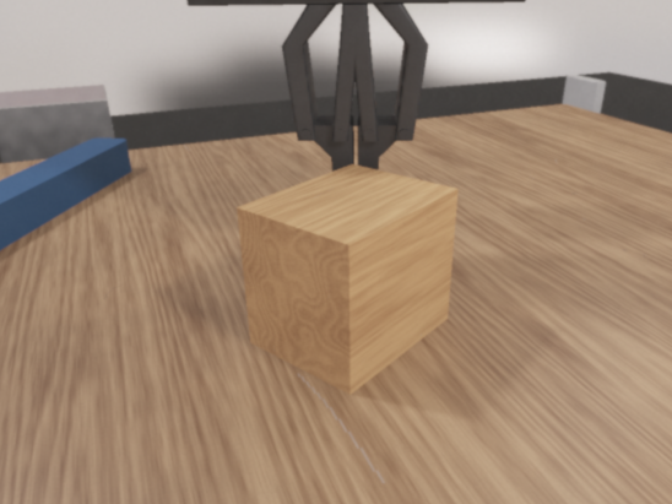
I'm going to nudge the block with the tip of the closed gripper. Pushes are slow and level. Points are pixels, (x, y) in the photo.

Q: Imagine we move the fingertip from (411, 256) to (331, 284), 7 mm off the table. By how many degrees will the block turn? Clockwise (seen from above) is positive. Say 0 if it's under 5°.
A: -38
